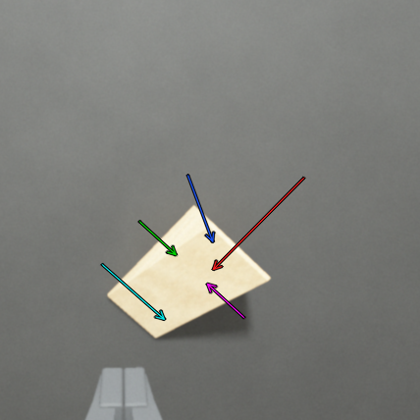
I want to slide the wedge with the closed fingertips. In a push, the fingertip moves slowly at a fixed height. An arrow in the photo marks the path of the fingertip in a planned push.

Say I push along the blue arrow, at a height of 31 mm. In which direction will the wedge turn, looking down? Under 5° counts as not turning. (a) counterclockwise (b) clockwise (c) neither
b
